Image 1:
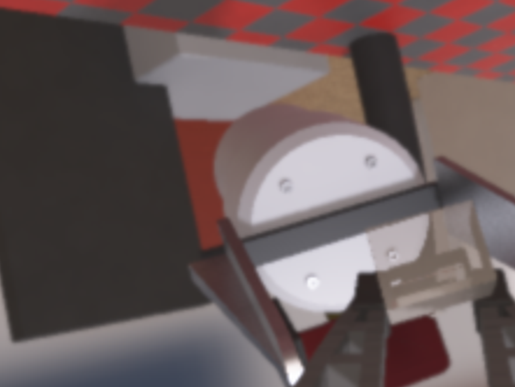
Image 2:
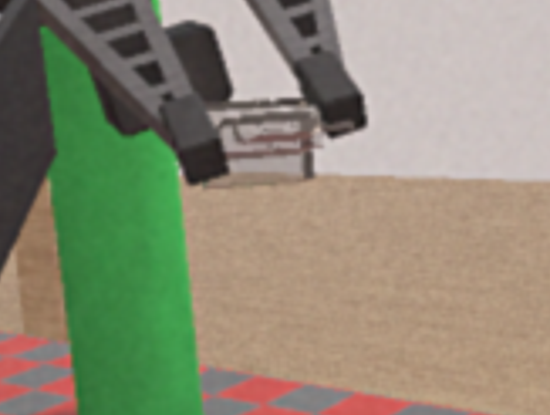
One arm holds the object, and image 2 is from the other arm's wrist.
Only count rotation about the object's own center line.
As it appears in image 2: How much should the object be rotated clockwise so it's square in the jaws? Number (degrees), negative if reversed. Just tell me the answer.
-14
